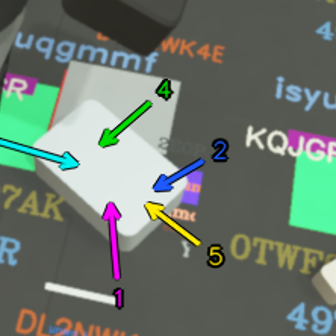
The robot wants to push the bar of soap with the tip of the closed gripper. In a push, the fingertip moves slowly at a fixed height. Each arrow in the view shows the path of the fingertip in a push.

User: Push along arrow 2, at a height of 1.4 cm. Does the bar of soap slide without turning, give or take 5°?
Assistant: No.

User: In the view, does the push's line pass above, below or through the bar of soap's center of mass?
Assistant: Below it

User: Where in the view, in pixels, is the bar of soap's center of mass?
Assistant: [108, 174]

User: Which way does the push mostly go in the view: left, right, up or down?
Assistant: left

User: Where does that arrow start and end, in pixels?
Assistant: From [201, 161] to [156, 188]
